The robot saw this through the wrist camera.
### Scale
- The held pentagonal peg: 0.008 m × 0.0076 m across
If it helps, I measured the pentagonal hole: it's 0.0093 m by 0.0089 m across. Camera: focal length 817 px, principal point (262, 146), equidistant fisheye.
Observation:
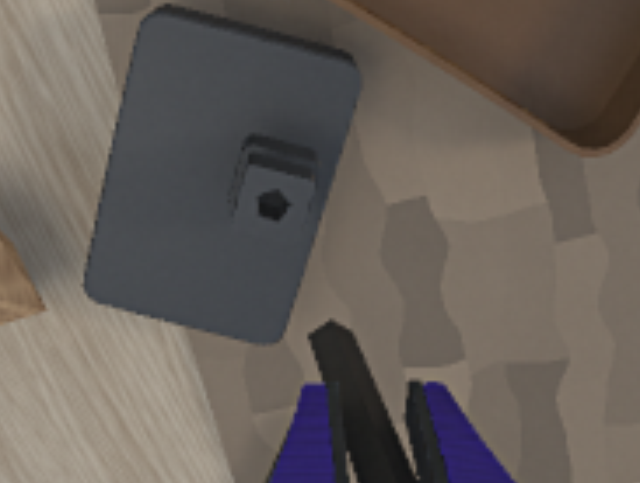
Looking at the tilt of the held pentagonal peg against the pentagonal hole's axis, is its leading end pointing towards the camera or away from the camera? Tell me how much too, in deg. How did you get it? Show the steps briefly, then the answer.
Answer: Leading end at (329, 339)
30 mm back along its center line: (373, 453)
If it were straight, that would be at (341, 446)
The difference has a component of 10.4 px away from the camera
At about 5.57 px/mm, that's 10.4 / 5.57 = 1.9 mm
Its rear end leans asin(1.9 / 30) = 4° that way, so its leading end points towards the camera
Answer: 4 degrees towards
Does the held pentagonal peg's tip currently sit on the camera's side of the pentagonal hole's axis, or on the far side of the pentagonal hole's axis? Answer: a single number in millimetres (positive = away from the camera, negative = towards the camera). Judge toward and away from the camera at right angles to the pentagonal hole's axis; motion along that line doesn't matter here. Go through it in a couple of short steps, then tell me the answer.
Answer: Leading end at (329, 339), pentagonal hole at (272, 205)
Gap along the axis ≈ 86.1 mm
Pushed straight in, it lands at (311, 177)
Its miss has a component of 26.4 px towards the camera
Scale that way ≈ 3.5 px/mm
Offset = 26.4 / 3.5 = 7.5 mm
Answer: -7.5
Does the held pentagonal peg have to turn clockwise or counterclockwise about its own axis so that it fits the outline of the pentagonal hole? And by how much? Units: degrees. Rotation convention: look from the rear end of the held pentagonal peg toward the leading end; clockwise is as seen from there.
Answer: Can't tell exactly from this view: probably between 32 degrees clockwise and 2 degrees clockwise. I'd look again from closer, or from another side.
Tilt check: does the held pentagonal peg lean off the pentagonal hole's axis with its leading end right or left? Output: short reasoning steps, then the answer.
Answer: Leading end at (329, 339)
30 mm back along its center line: (373, 453)
If it were straight, that would be at (341, 446)
The difference has a component of 32.8 px right
At about 7.19 px/mm, that's 32.8 / 7.19 = 4.6 mm
Its rear end leans asin(4.6 / 30) = 9° that way, so its leading end points left
Answer: left
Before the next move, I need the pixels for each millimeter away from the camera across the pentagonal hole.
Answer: 3.5
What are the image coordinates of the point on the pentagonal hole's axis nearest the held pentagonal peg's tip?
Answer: (268, 379)
